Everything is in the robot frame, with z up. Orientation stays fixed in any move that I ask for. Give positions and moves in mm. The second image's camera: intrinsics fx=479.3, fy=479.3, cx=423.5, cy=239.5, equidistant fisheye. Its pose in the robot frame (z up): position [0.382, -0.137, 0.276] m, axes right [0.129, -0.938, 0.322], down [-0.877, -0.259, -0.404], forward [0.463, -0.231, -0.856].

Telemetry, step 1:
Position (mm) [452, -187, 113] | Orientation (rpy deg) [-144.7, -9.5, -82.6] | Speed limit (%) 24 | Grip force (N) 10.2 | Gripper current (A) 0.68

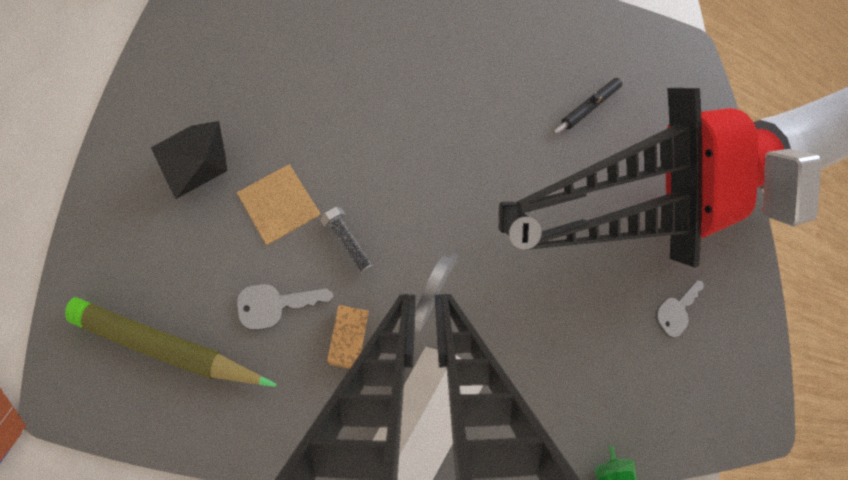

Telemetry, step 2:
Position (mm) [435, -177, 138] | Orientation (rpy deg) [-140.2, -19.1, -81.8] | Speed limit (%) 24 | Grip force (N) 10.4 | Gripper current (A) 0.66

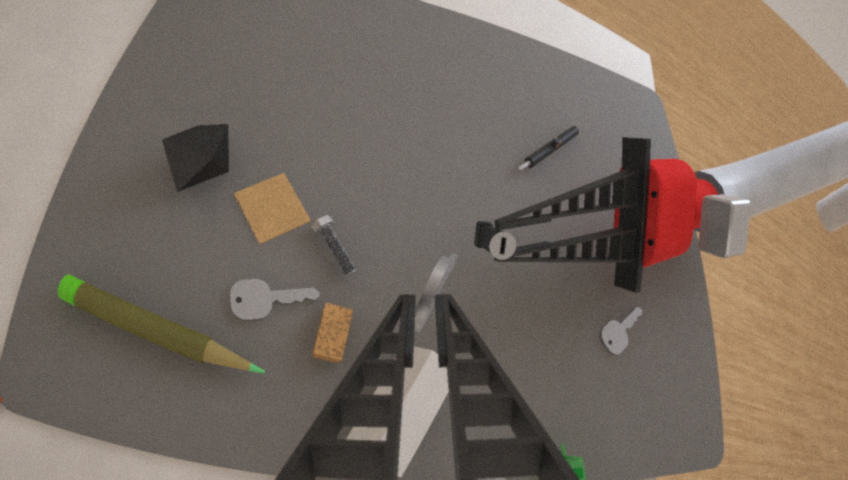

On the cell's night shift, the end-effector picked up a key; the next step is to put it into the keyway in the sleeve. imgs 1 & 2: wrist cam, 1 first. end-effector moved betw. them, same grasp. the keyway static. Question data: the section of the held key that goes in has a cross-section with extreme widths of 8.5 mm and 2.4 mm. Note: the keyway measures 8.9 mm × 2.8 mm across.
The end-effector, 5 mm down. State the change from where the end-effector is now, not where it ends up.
[0, 0, -5]
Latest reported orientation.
[-140.2, -19.1, -81.8]
